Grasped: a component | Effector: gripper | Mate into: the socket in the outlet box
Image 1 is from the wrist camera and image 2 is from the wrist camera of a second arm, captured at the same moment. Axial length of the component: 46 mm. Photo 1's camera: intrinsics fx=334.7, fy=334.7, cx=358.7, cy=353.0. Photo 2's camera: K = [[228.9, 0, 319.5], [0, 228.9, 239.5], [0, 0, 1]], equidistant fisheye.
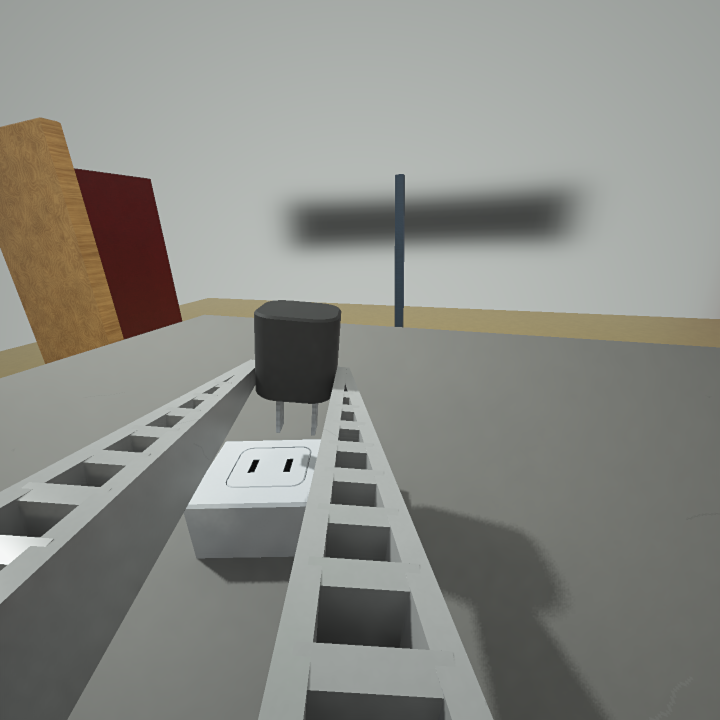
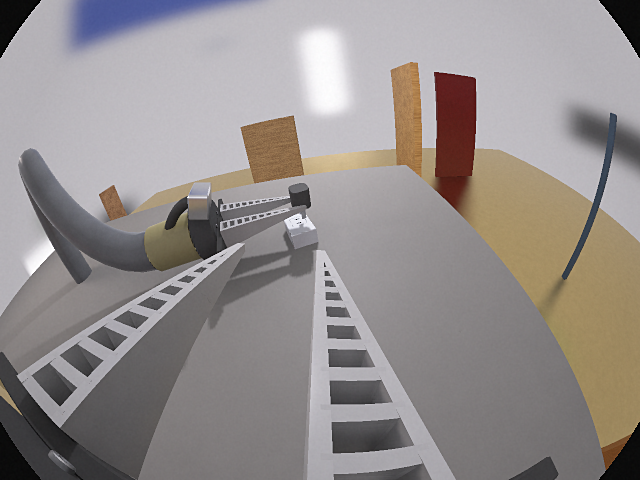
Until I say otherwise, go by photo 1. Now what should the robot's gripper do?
Swing the component's top 7 degrees left, pivoting on its bottom. Move the component 0.011 m left and 0.004 m to the near side. Then guide it straight in.
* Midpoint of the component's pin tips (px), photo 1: (297, 430)
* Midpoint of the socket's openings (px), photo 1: (271, 465)
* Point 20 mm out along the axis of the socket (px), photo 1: (263, 417)
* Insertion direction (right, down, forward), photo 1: [0.04, 0.94, 0.35]
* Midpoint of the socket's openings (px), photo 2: (298, 221)
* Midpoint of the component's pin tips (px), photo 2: (303, 216)
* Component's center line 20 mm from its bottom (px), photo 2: (301, 204)
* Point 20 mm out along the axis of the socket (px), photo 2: (295, 209)
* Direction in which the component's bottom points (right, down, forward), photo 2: [0.09, 0.76, 0.65]
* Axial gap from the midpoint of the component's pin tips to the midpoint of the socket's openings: 0.010 m
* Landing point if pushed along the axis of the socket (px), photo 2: (304, 222)
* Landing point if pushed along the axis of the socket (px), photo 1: (299, 453)
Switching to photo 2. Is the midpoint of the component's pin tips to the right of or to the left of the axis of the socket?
Right
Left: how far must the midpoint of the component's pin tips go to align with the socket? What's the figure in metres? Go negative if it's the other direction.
+0.008
